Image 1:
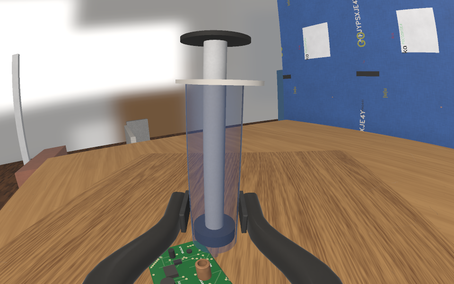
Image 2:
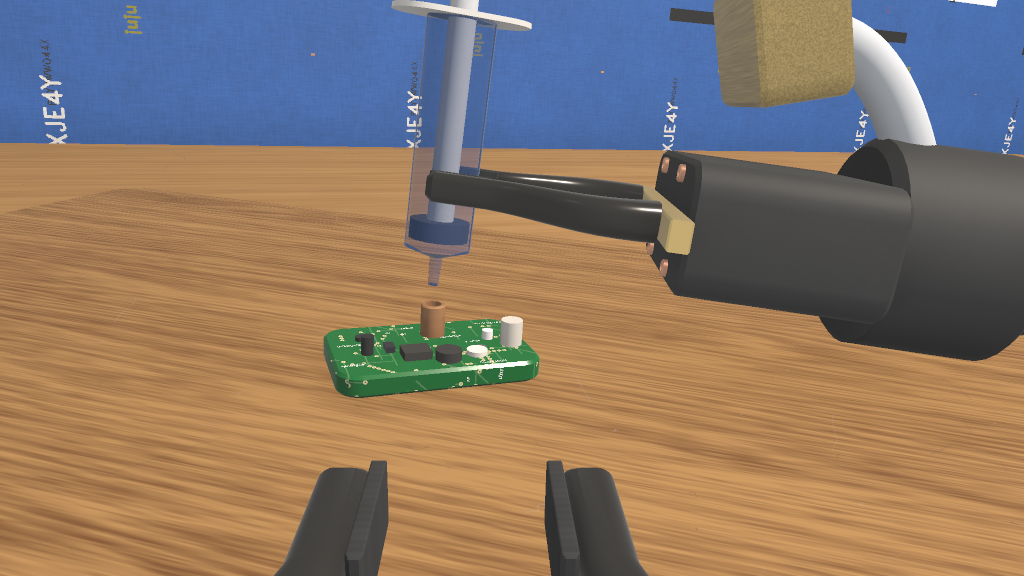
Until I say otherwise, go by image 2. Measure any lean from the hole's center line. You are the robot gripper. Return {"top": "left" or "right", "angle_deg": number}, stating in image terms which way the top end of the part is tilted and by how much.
{"top": "right", "angle_deg": 4}
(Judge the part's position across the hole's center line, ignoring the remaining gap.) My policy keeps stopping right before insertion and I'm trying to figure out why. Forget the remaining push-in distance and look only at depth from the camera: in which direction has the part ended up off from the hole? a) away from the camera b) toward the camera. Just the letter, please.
a
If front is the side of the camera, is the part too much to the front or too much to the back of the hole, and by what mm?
Too much to the back, 7 mm.
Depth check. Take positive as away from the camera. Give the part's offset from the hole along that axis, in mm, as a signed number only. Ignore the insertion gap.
+7
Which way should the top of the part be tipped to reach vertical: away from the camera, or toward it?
toward
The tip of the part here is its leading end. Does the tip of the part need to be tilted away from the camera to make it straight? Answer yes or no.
yes
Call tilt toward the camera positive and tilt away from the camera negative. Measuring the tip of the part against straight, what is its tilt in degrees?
+3°
